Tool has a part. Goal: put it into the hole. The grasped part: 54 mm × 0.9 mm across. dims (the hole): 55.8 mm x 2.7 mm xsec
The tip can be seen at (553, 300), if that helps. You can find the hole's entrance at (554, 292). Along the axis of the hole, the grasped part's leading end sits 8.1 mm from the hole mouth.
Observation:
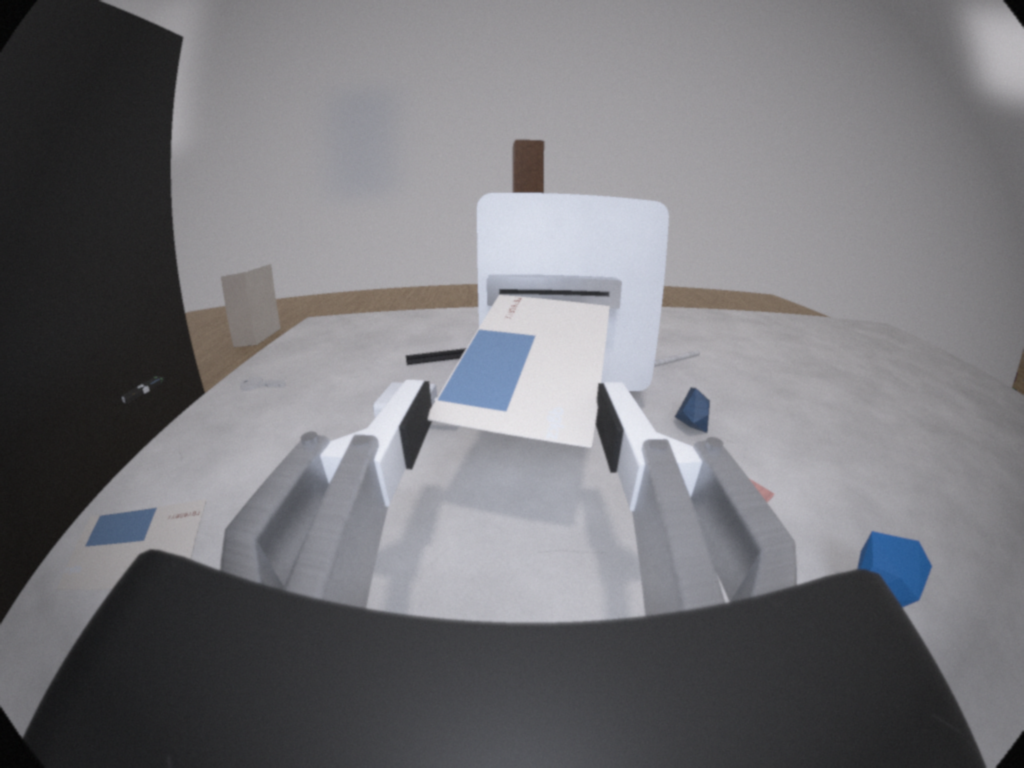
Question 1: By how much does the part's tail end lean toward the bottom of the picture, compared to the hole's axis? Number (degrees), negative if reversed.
17

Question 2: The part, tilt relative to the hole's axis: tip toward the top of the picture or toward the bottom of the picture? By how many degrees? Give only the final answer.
Up, 17°

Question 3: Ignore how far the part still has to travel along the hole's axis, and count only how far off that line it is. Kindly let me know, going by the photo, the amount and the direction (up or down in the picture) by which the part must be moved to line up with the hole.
Up, 2.5 mm

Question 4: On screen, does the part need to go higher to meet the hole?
Yes

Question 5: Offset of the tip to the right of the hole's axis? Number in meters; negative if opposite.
-0.0013

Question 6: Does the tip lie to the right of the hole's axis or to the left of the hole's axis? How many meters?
Left, 0.0013 m

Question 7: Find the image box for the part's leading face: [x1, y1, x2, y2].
[502, 294, 606, 307]

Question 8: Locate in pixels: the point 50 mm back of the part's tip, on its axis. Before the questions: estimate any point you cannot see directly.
(530, 363)

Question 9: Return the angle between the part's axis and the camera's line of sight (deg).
30°

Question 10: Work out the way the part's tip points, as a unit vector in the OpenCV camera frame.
[0.24, -0.63, 0.73]

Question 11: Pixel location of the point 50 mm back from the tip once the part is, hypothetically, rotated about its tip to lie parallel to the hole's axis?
(563, 329)

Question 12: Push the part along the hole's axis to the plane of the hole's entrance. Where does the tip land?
(552, 297)
